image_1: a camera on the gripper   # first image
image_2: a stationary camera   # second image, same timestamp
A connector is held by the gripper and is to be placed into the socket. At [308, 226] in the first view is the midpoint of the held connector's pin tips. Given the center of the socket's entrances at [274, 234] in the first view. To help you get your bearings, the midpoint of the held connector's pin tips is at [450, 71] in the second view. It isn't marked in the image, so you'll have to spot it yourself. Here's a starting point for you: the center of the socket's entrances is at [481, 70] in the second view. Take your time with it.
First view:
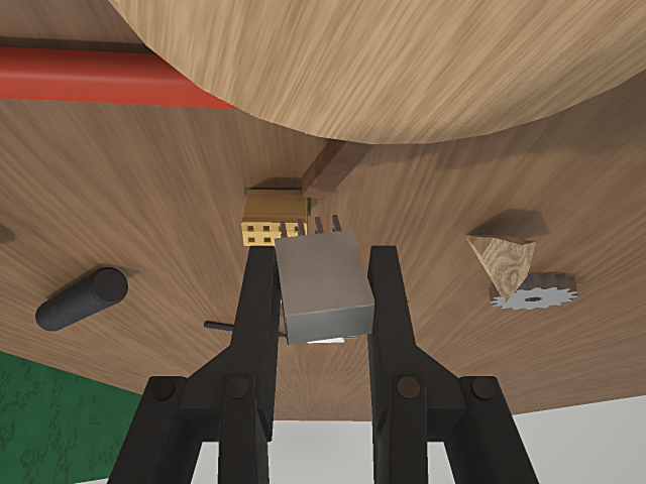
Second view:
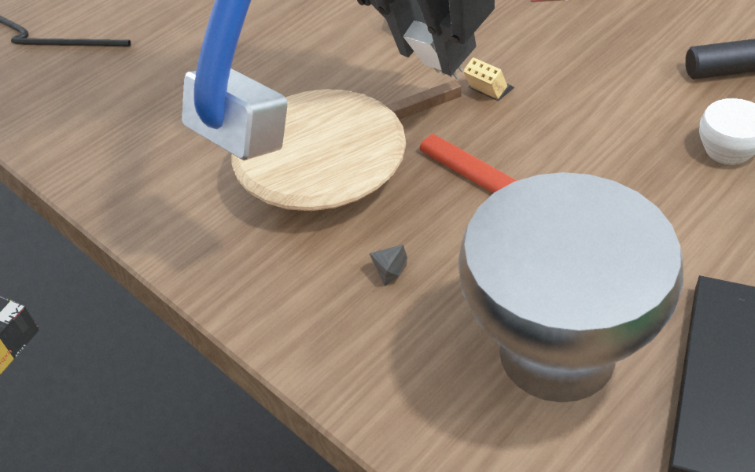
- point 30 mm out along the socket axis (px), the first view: [267, 307]
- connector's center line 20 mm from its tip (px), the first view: [319, 274]
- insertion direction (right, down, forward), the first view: [0.00, -0.69, 0.72]
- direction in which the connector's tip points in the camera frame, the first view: [-0.16, -0.66, 0.73]
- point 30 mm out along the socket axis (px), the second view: [468, 40]
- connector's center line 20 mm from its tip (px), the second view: [435, 50]
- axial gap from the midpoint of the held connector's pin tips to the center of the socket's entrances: 9.3 mm
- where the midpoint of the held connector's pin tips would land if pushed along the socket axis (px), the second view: [454, 80]
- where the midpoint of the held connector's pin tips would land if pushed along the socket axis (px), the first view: [309, 206]

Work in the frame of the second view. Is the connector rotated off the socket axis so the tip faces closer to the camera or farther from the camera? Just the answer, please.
closer

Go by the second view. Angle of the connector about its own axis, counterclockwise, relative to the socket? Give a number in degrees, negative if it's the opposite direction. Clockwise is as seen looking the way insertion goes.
1

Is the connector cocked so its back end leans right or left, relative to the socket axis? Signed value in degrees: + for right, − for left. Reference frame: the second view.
-7

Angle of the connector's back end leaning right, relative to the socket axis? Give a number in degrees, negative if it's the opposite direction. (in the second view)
-7
